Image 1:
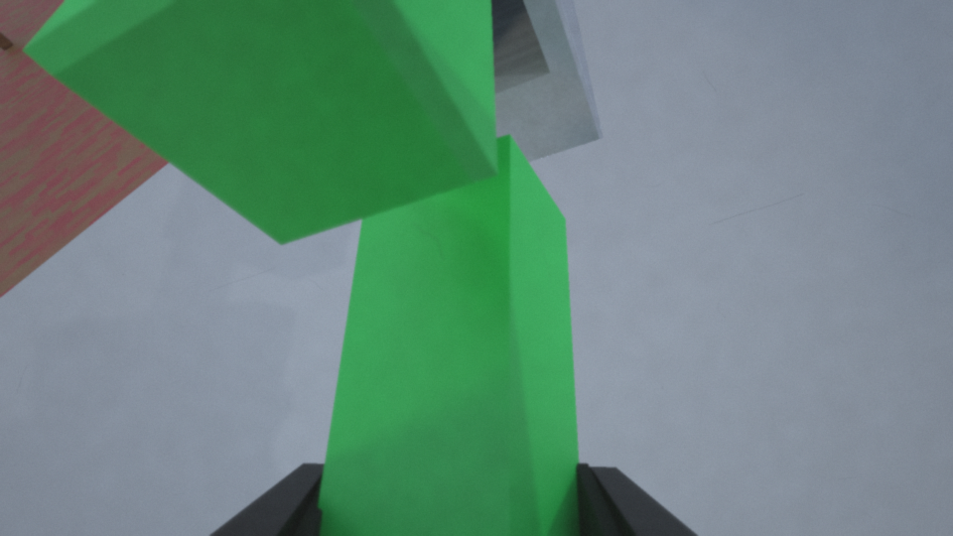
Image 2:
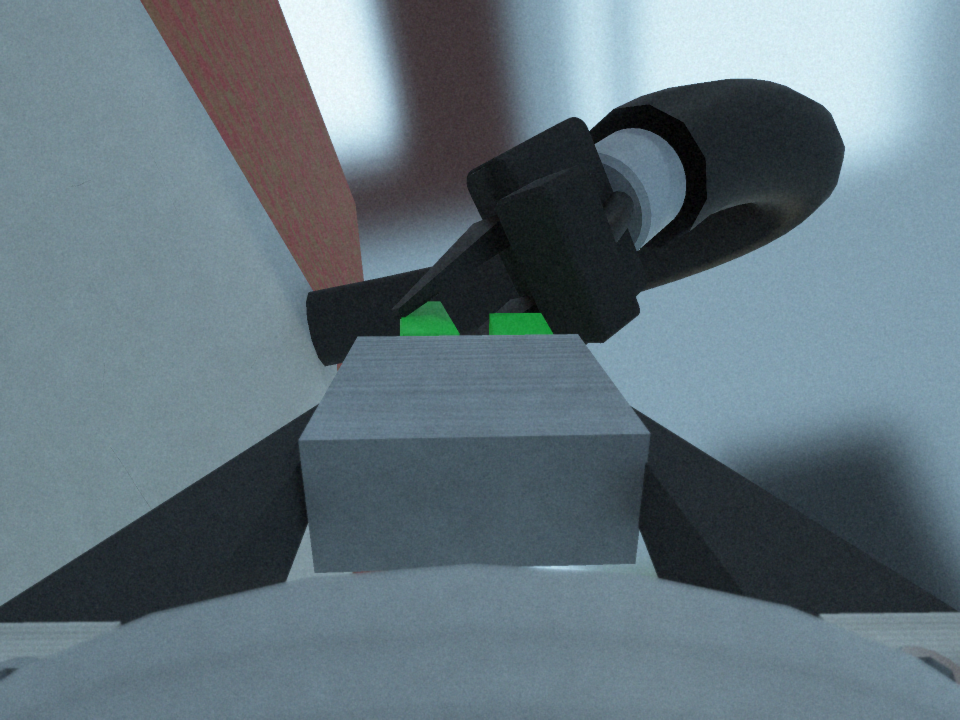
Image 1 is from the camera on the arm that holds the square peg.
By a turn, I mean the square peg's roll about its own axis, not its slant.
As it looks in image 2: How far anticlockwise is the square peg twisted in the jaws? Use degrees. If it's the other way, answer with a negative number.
-29

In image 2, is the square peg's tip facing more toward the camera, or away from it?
Toward
